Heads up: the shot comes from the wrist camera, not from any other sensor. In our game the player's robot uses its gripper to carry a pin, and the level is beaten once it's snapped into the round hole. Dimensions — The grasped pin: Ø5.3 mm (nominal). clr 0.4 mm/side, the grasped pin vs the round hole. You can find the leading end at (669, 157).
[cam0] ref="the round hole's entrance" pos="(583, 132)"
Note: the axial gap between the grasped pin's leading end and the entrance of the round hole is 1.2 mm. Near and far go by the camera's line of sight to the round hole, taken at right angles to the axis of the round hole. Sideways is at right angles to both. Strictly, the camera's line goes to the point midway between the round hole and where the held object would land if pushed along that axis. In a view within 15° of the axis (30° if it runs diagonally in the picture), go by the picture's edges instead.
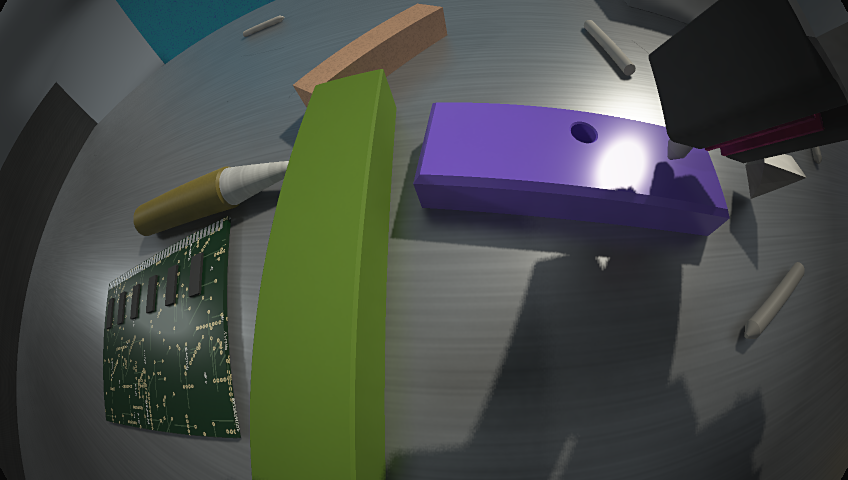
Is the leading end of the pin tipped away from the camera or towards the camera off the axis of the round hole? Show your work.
If it were straight, the pin would be seen about 52° from end-on
It's seen about 62° from end-on
Its top leans 62 - 52 = 10° away from the camera, so its leading end points towards the camera
Answer: Towards

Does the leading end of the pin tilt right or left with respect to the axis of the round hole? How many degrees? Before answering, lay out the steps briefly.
Leading end at (669, 157)
10 mm back along its center line: (693, 128)
If it were straight, that would be at (688, 128)
The difference has a component of 5.5 px right
At about 4.65 px/mm, that's 5.5 / 4.65 = 1.2 mm
Its top leans asin(1.2 / 10) = 7° that way, so its leading end points left
Answer: Left, 7°
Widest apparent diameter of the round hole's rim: 27 px
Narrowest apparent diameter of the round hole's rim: 17 px
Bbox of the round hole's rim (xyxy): [571, 122, 596, 142]
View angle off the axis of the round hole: 48°
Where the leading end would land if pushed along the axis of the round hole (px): (667, 160)
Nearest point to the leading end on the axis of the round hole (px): (585, 128)
